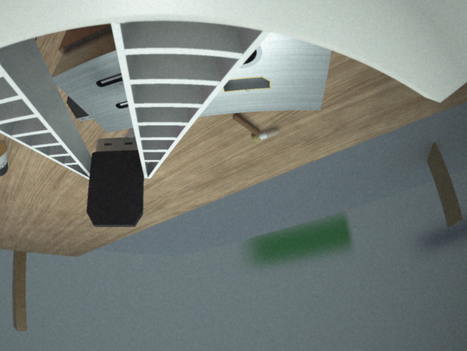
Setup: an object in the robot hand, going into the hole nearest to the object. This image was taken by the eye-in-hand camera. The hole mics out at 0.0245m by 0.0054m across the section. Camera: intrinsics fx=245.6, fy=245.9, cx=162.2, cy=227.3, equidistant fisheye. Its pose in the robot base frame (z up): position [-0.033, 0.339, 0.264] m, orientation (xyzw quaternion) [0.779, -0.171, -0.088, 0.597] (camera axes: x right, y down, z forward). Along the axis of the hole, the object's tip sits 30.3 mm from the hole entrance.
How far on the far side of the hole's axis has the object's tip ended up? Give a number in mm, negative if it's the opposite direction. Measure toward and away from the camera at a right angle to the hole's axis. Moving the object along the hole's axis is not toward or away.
-4
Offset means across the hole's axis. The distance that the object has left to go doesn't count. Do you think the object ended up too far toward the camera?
Yes
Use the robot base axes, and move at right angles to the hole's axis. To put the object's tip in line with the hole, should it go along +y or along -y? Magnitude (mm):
-y, 6 mm
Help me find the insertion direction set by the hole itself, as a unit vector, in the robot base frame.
[0.17, 0.00, -0.99]
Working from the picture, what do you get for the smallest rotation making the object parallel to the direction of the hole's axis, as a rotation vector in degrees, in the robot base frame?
[-3, -4, -1]
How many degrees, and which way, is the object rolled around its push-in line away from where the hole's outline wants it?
22° clockwise.
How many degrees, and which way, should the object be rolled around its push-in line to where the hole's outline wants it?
22° counterclockwise.
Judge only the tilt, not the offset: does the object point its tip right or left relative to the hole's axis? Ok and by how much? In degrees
left, 5°
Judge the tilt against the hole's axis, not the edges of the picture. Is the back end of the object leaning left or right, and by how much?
Right, 5°
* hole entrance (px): [134, 102]
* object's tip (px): [119, 139]
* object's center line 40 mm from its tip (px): [114, 215]
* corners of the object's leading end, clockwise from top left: [96, 138], [142, 136], [142, 141], [98, 142]
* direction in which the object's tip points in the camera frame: [0.00, -0.98, 0.18]
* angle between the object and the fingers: 90°
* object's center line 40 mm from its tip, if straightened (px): [106, 214]
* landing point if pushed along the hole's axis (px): [128, 96]
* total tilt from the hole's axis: 5°
